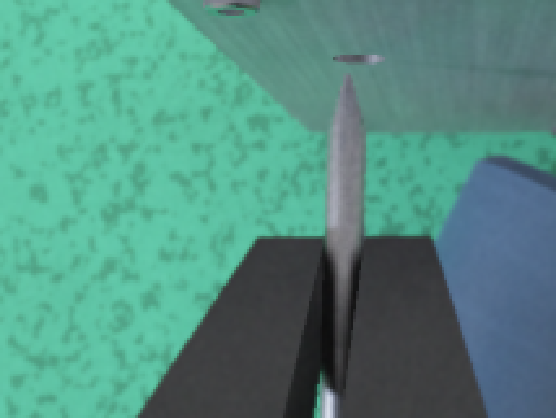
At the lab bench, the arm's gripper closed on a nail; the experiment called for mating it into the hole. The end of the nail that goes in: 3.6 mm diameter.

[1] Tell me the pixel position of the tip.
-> (347, 74)
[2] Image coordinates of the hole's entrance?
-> (359, 58)
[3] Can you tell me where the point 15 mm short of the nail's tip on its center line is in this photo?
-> (344, 244)
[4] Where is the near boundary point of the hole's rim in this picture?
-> (359, 53)
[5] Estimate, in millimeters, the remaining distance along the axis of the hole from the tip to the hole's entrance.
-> 2 mm
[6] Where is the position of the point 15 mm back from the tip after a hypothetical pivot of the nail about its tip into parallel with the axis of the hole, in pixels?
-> (344, 244)
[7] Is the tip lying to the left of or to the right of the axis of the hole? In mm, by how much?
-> 1 mm left
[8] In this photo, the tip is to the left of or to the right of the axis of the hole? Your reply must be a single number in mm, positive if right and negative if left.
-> -1
